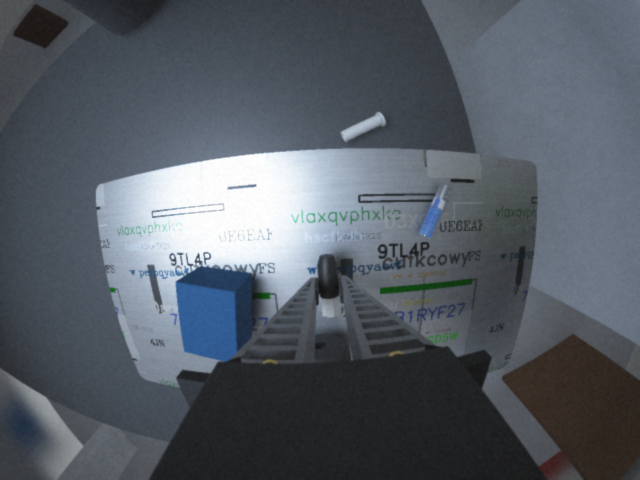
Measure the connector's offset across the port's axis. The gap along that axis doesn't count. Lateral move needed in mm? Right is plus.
-11.6 mm
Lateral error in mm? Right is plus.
11.6 mm
